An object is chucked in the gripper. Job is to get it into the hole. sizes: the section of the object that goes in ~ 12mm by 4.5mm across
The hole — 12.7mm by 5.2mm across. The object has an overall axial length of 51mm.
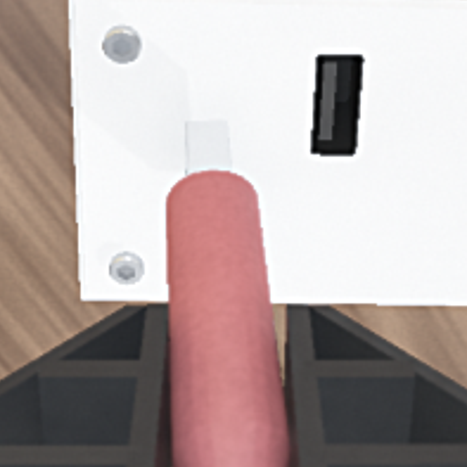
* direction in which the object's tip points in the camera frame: [-0.08, -0.56, 0.82]

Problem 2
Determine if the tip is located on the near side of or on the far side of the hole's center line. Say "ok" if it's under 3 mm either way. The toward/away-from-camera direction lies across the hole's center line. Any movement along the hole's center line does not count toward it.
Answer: far side
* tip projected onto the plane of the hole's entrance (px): (206, 152)

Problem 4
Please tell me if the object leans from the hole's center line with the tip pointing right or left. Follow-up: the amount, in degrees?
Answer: 3.3° left
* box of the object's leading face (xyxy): [184, 118, 227, 209]
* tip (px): (206, 165)
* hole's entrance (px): (336, 105)

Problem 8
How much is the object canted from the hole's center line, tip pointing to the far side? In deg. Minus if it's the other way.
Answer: -4.1

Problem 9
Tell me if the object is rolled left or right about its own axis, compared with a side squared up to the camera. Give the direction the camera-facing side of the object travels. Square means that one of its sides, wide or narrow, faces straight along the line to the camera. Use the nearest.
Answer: right
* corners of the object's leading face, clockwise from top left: (184, 119), (227, 118), (227, 208), (185, 209)

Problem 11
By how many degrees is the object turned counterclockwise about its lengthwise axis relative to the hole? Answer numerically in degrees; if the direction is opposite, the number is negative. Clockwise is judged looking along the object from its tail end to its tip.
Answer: +1.0

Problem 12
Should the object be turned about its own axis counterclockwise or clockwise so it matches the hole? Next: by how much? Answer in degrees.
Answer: 1.0° clockwise
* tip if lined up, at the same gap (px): (338, 118)
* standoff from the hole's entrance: 2.7 mm
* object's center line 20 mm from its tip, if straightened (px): (202, 279)
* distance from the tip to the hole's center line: 15.1 mm
